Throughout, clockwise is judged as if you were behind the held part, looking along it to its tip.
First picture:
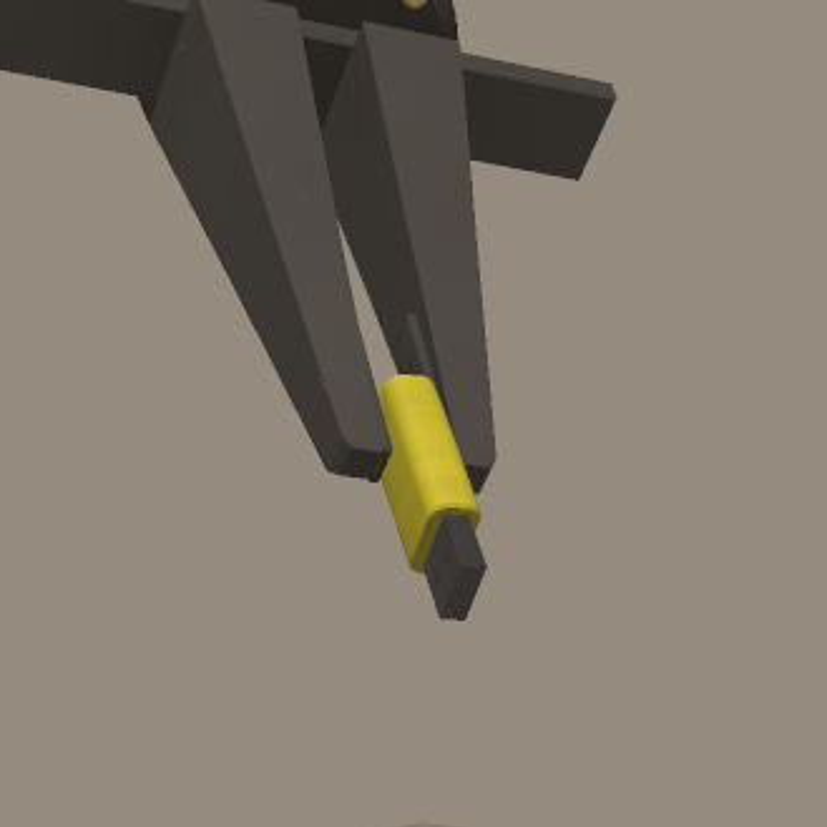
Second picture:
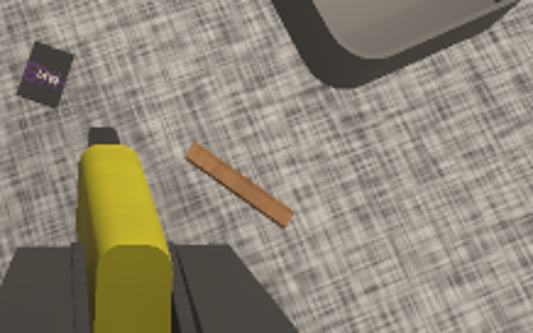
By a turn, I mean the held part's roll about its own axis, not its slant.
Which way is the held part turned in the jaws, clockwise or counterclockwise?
clockwise
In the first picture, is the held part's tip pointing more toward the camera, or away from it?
toward
